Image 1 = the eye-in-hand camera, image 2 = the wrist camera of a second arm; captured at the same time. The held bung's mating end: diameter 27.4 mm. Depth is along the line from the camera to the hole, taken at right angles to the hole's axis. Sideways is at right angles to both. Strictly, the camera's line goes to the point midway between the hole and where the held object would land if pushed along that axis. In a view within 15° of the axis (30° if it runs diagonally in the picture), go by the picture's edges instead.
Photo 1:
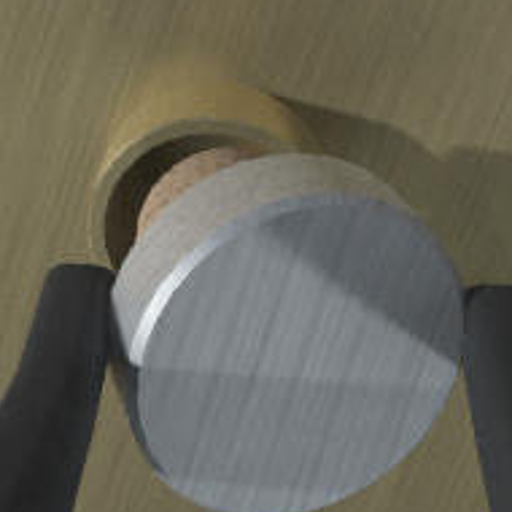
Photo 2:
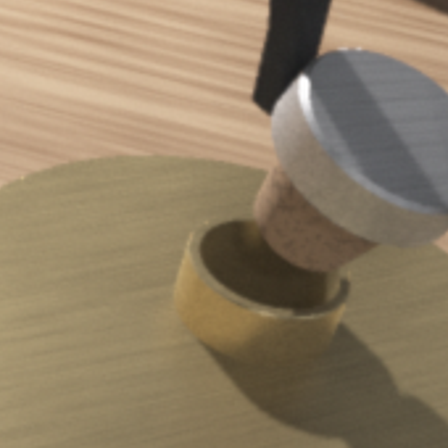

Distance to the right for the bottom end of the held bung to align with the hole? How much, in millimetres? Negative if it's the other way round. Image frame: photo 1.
-1.1
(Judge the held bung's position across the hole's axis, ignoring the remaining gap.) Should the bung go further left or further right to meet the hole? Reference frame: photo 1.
left
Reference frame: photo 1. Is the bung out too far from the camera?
No
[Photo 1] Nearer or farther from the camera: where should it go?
farther
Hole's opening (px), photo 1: (209, 232)
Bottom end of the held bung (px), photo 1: (219, 225)
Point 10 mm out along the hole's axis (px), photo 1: (204, 268)
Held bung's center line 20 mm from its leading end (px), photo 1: (268, 304)
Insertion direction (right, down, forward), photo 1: [0.01, -0.25, 0.97]
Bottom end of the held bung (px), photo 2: (302, 226)
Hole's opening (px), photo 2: (269, 262)
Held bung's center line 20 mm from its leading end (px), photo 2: (359, 166)
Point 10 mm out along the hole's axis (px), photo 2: (282, 223)
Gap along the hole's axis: 8.3 mm
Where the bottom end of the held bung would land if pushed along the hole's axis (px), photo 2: (291, 258)
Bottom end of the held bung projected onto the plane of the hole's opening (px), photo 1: (222, 197)
